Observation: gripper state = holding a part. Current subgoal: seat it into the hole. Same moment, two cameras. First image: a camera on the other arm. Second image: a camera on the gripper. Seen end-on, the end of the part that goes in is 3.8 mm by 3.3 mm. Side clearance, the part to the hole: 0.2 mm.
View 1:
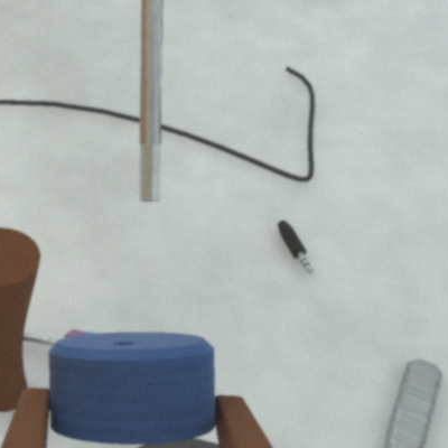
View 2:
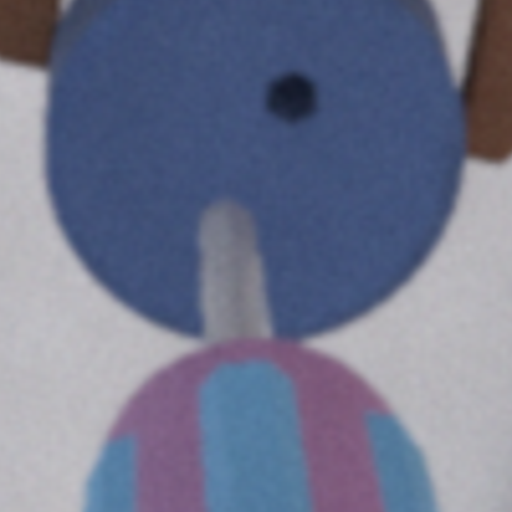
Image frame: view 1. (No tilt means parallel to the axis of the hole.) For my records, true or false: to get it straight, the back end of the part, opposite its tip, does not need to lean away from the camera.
False
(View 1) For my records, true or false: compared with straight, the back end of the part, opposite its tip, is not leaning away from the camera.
True
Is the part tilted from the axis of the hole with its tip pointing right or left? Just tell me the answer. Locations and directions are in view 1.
Left
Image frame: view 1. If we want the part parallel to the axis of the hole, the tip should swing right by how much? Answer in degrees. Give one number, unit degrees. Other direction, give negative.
2
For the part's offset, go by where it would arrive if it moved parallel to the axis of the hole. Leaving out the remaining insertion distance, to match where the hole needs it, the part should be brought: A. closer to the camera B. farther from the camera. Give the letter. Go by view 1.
A
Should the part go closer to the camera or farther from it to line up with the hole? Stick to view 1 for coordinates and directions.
Closer
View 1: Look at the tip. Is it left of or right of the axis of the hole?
Right
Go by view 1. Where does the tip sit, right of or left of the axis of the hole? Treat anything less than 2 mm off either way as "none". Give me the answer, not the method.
Right
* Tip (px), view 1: (149, 201)
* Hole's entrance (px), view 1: (123, 343)
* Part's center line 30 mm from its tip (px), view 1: (151, 26)
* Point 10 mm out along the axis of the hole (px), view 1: (122, 288)
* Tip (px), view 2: (226, 225)
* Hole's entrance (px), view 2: (292, 98)
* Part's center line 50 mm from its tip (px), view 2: (252, 463)
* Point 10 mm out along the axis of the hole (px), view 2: (298, 145)
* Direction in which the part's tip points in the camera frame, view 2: [0.02, -0.28, 0.96]
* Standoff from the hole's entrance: 26 mm
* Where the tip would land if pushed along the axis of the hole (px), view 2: (217, 97)
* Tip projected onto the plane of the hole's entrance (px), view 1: (151, 342)
